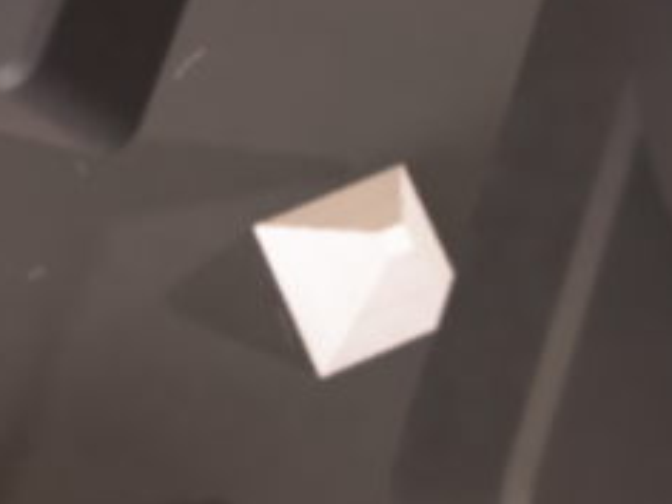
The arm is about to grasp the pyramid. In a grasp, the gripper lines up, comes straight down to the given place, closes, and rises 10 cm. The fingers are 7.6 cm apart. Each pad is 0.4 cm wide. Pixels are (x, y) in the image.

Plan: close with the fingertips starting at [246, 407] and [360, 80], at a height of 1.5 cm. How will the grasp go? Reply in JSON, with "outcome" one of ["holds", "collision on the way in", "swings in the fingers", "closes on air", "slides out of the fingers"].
{"outcome": "slides out of the fingers"}
